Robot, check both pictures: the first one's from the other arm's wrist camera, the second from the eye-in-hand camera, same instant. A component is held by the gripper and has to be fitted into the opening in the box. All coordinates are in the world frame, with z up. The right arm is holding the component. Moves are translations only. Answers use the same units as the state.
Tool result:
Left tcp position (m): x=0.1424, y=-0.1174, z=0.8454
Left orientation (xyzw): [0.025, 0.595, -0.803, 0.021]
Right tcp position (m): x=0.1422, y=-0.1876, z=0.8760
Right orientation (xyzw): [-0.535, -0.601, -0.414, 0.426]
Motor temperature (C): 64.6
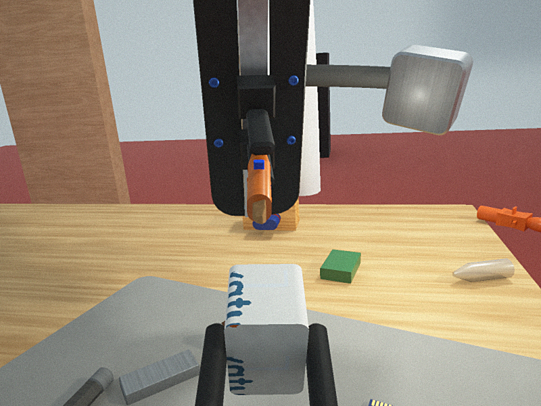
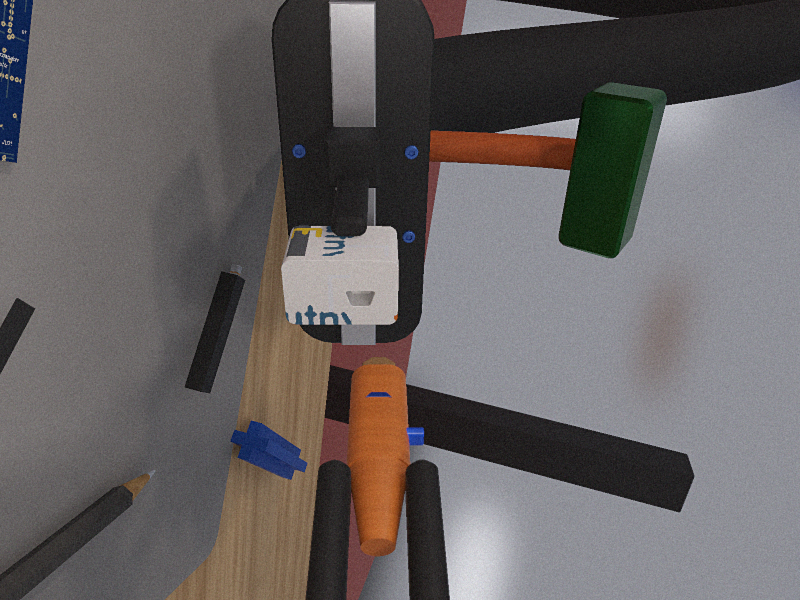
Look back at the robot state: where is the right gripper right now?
x=0.1422, y=-0.1876, z=0.8760
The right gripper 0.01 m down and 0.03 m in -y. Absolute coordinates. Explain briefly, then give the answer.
Now at x=0.1422, y=-0.1876, z=0.8760
Move by x=0.0000, y=-0.0300, z=-0.0100
x: 0.1422 + 0.0000 = 0.1422
y: -0.1876 - 0.0300 = -0.2176
z: 0.8760 - 0.0100 = 0.8660
=> x=0.1422, y=-0.2176, z=0.8660
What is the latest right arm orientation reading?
[-0.535, -0.601, -0.414, 0.426]
